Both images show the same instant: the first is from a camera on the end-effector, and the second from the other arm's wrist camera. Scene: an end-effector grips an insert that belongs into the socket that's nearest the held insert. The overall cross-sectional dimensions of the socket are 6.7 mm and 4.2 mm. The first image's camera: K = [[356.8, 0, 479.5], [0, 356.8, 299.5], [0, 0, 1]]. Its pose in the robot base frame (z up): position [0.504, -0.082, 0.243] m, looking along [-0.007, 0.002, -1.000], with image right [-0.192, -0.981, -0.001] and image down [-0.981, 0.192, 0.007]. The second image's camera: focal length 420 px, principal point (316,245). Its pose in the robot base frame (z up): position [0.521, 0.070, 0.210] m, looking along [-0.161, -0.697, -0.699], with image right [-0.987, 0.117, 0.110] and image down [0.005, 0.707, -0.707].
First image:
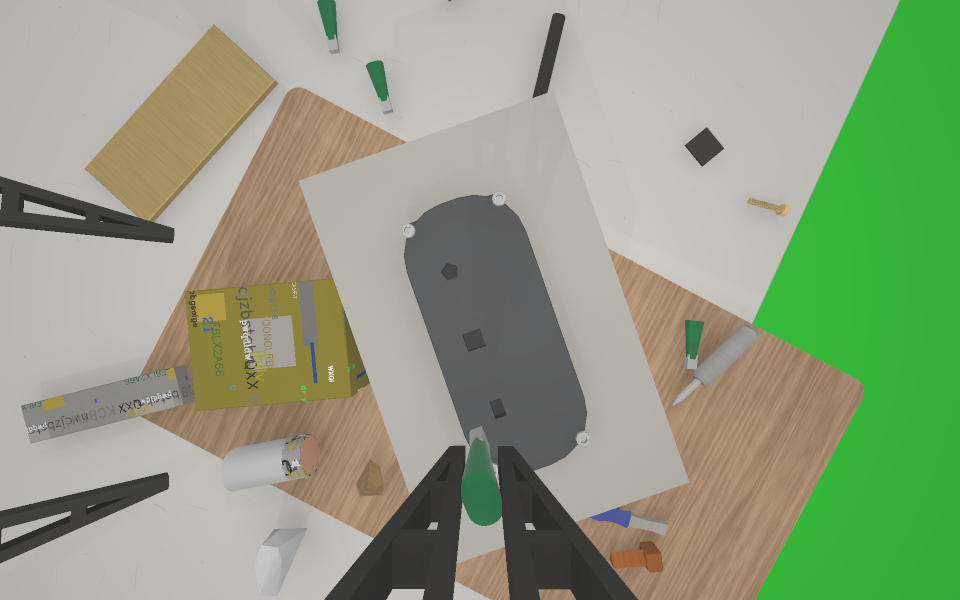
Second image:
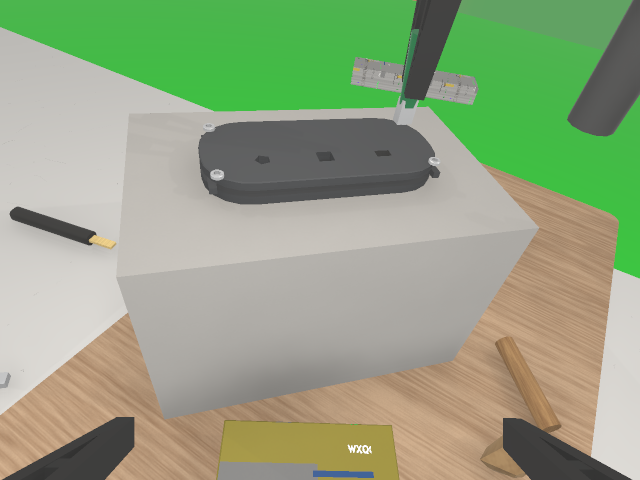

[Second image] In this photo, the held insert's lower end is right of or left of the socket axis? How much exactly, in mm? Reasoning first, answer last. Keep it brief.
Tip at (401,122), socket at (382,153)
Gap along the axis ≈ 18.5 mm
Pushed straight in, it lands at (390,162)
Its miss has a component of 9.9 px right
Scale that way ≈ 2.38 px/mm
Offset = 9.9 / 2.38 = 4.2 mm
Final answer: 4.2 mm right
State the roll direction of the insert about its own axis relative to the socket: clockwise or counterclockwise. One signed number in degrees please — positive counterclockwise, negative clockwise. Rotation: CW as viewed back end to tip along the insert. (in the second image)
3
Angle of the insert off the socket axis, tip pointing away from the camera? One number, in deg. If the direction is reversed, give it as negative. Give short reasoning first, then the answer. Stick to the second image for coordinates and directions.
If it were straight, the insert would be seen about 64° from end-on
It's seen about 65° from end-on
Its back end leans 65 - 64 = 1° farther from the camera, so its tip points closer to the camera
Final answer: -1
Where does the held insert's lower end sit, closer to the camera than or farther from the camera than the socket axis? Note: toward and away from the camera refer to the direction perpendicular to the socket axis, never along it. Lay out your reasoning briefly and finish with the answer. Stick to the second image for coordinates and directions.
The second image: tip at (401,122), socket at (382,153)
The first image: tip at (479,437), socket at (498,408)
Let g be the gap along the axis, d the offset away from the second image's camera, and s the offset to the right in the second image
s ≈ 4.2 mm
In the second image it looks 12.9 mm out along the axis: 0.86 g + 0.51 d - 0.01 s = 12.9
In the first image it looks -7.0 mm across the axis (right is positive): 0.94 d - 0.34 s = -7.0
Solving: g = 18.6 mm, d = -5.9 mm
Final answer: closer
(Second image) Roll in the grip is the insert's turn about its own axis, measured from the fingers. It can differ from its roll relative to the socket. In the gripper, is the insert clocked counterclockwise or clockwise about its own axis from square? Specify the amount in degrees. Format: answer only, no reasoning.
22° counterclockwise
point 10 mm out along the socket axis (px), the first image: (499,418)
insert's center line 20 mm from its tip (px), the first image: (480,470)
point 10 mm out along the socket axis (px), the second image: (388,132)
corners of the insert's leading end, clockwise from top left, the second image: (392,119), (406,119), (411,124), (396,124)
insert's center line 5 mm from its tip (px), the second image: (405,110)
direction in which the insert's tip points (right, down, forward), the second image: [-0.13, 0.71, 0.69]
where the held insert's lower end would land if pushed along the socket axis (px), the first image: (479,416)
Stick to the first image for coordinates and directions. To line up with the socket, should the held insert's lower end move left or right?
right
